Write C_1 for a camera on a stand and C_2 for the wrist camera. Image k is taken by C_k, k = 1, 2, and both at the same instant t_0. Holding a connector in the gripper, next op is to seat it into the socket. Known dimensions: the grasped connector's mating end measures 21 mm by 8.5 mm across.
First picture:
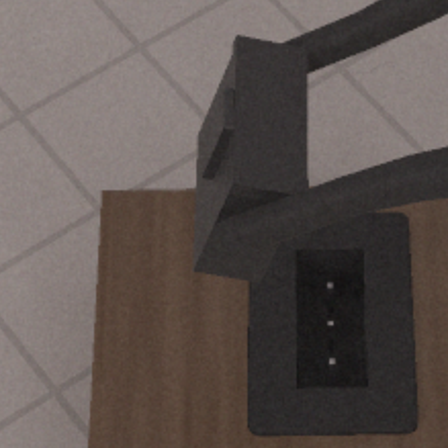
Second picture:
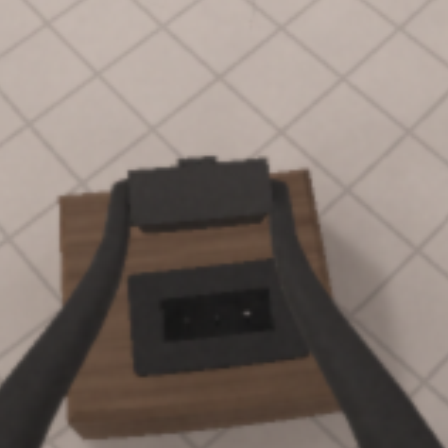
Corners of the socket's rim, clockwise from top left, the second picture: [159, 299], [268, 286], [274, 329], [163, 342]
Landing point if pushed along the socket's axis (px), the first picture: [236, 322]
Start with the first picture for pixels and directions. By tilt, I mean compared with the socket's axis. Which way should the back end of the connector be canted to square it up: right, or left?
It should be canted left.
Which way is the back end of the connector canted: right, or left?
It's canted right.
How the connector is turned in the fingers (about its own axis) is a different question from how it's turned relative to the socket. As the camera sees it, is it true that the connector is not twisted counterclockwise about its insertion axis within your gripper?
No
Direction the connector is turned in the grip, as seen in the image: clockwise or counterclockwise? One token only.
counterclockwise
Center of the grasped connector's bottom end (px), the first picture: [227, 209]
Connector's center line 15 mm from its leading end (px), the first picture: [261, 136]
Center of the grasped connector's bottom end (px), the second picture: [200, 206]
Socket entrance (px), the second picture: [216, 314]
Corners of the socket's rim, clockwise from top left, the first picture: [295, 249], [363, 248], [367, 387], [296, 388]
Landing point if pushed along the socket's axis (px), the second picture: [206, 258]
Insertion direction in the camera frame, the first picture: [0.04, 0.62, 0.79]
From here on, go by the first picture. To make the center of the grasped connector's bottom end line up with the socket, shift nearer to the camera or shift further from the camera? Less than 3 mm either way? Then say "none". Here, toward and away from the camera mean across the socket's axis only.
none
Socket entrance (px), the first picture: [330, 317]
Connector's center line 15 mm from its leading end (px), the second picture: [200, 195]
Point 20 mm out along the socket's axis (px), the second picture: [212, 281]
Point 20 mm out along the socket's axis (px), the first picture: [329, 230]
